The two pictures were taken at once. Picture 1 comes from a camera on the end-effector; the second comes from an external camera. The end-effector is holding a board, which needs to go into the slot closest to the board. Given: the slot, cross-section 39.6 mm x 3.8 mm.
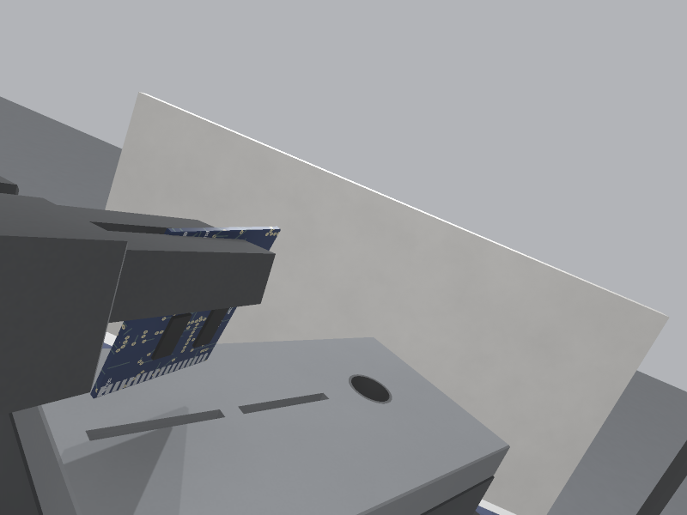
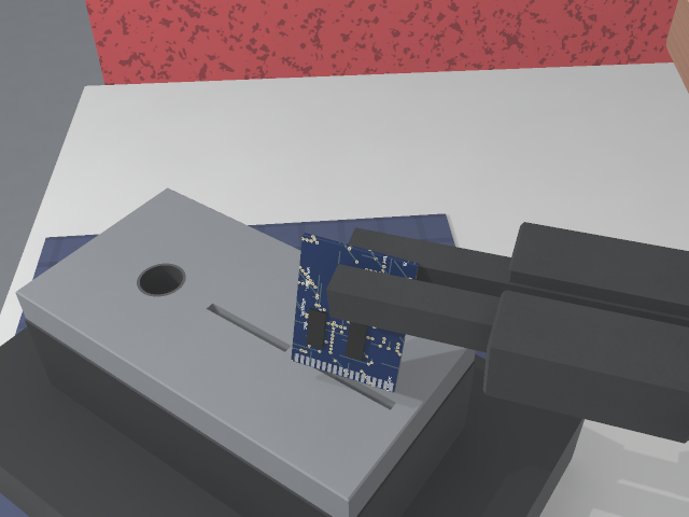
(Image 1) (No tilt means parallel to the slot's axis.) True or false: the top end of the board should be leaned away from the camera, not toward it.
True
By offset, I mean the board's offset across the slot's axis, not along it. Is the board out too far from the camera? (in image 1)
Yes
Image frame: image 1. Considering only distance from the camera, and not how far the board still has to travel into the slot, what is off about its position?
It is too far from the camera
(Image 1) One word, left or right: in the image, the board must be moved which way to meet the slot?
right
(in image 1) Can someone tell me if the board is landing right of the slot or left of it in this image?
It's landing left of it.
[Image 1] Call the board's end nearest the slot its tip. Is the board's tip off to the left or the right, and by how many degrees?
The left, 7°
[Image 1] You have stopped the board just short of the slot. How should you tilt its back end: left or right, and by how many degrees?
Left, 7°
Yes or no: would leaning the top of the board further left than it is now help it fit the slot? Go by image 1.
yes
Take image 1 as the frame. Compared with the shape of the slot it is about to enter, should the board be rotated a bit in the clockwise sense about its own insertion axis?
Yes
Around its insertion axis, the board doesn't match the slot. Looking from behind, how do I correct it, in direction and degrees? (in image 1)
Clockwise by 16°
